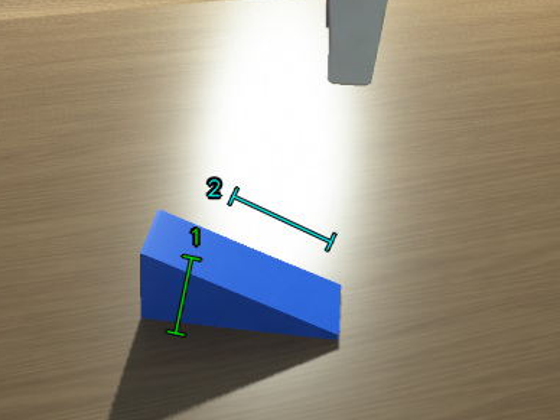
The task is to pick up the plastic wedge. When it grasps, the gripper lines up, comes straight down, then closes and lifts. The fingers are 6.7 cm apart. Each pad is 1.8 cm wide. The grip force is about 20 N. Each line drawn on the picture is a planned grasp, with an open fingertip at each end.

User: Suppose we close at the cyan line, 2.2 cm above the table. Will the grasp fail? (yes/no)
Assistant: yes
